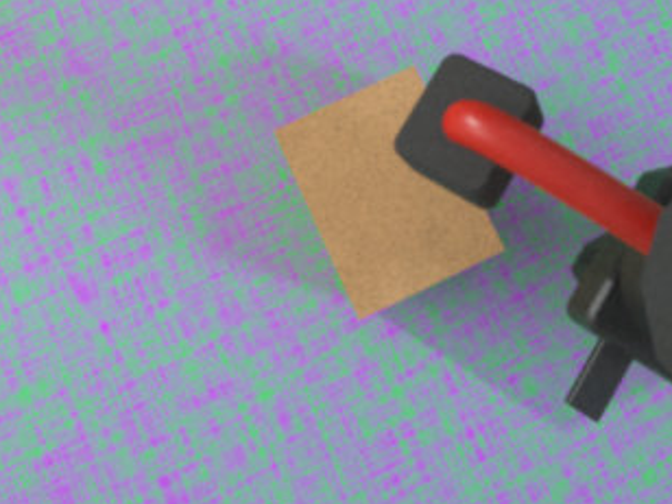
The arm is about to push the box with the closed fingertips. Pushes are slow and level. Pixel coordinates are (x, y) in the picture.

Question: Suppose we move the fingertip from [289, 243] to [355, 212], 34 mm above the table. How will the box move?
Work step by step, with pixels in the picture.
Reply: In the picture, it goes mostly right.
The center of mass is at [386, 193].
The push's line passes through the center of mass.
Pushing right, through the center of mass, slides it with almost no turn.
Answer: It slides along with almost no turn.
